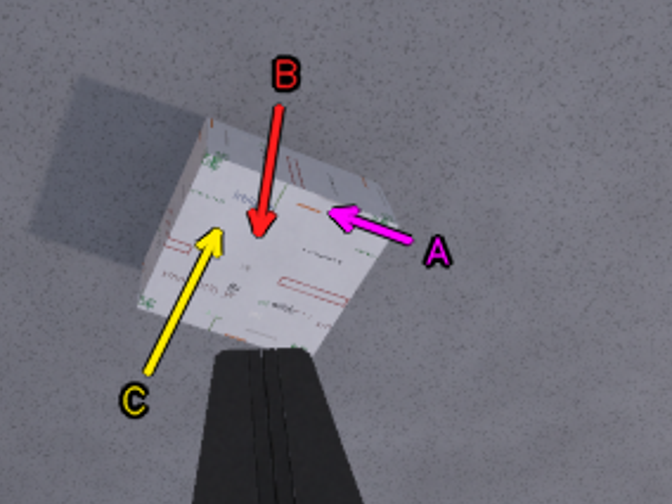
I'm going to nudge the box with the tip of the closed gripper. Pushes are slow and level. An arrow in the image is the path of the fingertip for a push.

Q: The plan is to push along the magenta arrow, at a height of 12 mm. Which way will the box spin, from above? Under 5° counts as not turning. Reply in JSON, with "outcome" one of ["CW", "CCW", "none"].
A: {"outcome": "CCW"}
